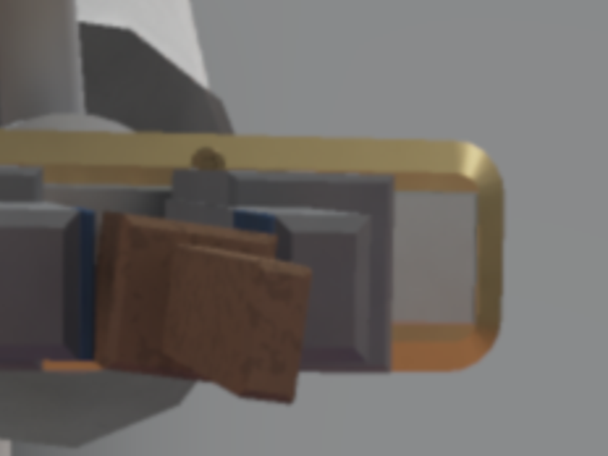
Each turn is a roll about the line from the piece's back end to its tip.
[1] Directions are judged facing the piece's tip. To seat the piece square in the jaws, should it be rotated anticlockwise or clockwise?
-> Anticlockwise
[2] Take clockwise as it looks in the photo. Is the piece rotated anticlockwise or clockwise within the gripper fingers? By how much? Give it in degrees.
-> 7 deg clockwise
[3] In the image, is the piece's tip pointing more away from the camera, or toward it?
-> Toward
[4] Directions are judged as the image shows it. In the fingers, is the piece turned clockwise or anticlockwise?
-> Clockwise
